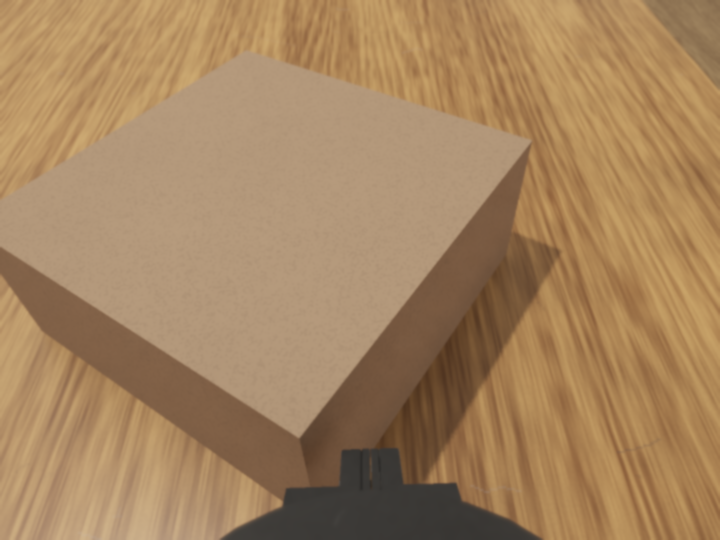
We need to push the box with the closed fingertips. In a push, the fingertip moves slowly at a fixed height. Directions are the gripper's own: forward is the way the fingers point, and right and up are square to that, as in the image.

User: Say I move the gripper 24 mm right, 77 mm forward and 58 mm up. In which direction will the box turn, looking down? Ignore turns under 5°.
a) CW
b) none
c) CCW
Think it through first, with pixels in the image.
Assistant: The push goes from (370, 469) to (425, 221).
In the image, it goes mostly up.
The center of mass is at (275, 240). Projected to the push's height, it's at (269, 209).
The push's line passes right of the center of mass.
Pushing up, right of the center of mass, turns it counterclockwise.
Answer: c

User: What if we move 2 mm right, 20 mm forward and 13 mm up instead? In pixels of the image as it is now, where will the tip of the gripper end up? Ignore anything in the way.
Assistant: (375, 394)

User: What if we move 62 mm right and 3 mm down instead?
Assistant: (604, 473)
